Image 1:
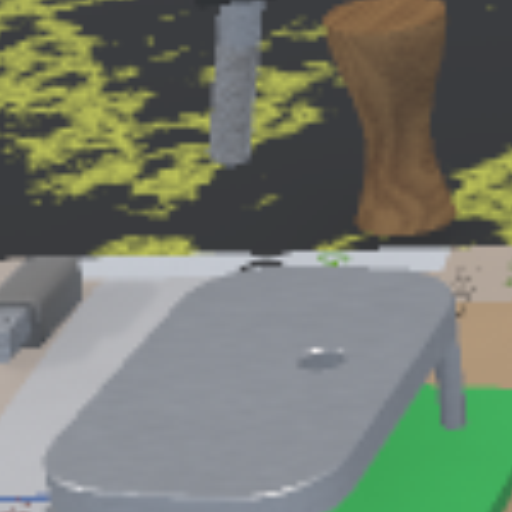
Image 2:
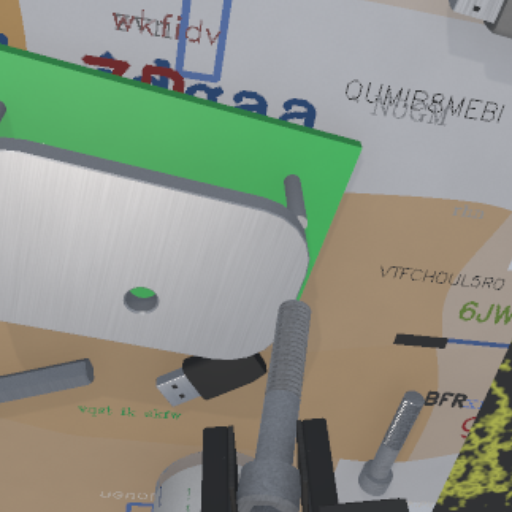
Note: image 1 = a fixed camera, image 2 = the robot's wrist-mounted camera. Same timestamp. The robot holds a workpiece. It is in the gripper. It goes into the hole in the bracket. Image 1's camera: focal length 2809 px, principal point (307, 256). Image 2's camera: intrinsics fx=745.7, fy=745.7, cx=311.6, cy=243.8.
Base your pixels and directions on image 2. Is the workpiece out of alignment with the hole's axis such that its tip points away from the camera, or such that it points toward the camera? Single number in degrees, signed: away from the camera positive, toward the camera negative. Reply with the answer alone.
-12
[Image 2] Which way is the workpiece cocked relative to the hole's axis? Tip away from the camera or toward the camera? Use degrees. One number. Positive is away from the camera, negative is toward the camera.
-12
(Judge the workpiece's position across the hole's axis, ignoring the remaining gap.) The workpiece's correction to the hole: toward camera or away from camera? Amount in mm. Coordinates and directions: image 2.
Away from camera, 17.9 mm.
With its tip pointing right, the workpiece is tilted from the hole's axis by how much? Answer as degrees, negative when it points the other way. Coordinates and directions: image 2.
10
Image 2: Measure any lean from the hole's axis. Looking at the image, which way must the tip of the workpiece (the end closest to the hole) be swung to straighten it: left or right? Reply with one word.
left
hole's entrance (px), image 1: (322, 358)
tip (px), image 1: (228, 155)
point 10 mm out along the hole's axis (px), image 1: (316, 306)
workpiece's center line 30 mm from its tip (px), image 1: (240, 13)
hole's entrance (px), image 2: (141, 300)
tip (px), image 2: (295, 309)
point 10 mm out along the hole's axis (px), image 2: (137, 324)
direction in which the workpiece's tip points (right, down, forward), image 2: [0.09, -0.71, 0.69]
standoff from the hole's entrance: 25.3 mm
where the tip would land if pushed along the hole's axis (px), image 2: (287, 248)
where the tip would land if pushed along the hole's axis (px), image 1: (245, 280)
